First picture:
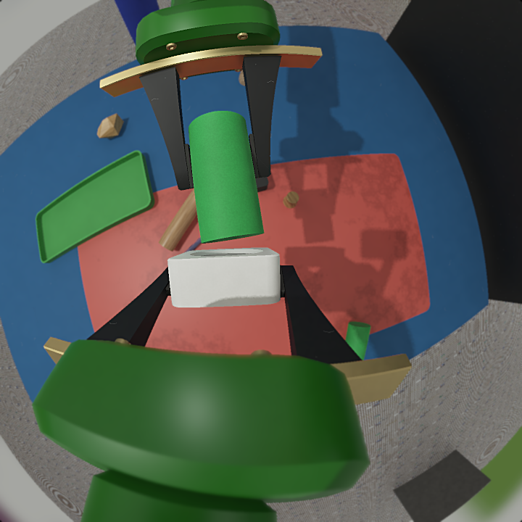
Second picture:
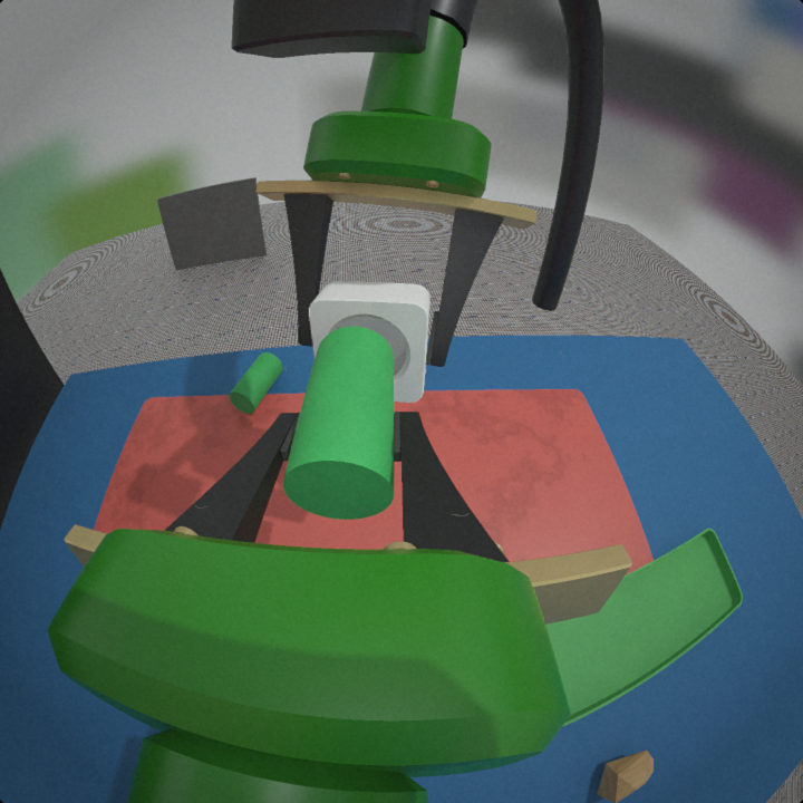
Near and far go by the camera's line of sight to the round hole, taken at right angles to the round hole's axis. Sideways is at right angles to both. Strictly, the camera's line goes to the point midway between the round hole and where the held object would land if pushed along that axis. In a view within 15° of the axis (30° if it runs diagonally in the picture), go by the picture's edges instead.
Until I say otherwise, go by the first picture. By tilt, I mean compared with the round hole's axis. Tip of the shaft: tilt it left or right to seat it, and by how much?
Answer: Left by 7°

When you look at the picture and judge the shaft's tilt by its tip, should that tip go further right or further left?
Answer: The tip should go further left.

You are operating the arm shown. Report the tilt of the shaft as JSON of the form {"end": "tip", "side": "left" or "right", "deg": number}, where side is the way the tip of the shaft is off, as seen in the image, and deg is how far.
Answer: {"end": "tip", "side": "right", "deg": 7}

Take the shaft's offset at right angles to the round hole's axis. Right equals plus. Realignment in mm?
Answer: -3.5 mm

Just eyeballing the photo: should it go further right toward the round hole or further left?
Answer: It should go further left.

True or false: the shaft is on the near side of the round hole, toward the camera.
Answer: True

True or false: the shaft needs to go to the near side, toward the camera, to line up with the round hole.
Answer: False

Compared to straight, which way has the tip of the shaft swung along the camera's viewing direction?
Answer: Toward the camera

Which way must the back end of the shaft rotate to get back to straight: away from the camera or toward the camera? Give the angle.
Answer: Toward the camera, 4°

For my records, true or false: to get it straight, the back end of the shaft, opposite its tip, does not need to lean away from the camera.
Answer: True
